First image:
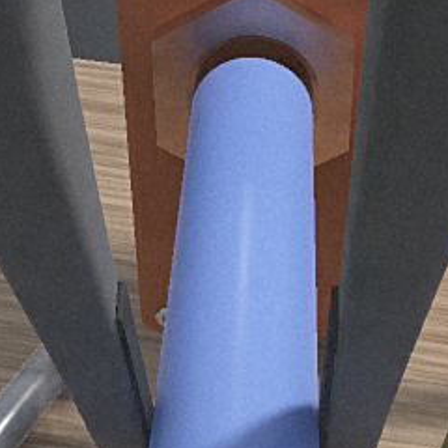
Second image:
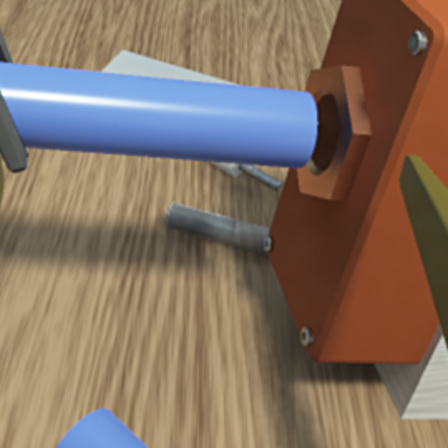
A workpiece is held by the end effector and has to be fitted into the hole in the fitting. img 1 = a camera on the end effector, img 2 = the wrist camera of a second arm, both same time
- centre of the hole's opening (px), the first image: (253, 98)
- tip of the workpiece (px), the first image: (252, 113)
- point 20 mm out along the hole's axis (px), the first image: (249, 165)
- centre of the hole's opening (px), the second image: (319, 131)
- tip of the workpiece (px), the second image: (301, 130)
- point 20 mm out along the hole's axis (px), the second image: (242, 125)
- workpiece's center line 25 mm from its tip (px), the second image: (202, 121)
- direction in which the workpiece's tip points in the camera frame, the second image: [0.98, 0.08, 0.20]
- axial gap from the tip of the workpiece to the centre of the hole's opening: 5 mm
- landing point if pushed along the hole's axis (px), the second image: (319, 131)
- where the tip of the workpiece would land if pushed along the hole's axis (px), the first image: (253, 98)
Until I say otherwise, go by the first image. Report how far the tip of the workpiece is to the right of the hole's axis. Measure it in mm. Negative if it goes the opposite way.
0
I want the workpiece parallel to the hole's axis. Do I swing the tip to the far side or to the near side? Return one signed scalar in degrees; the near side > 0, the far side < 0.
0
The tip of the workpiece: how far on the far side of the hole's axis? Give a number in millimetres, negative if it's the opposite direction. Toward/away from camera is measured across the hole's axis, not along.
0
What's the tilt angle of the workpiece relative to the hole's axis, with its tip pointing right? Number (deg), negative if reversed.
0
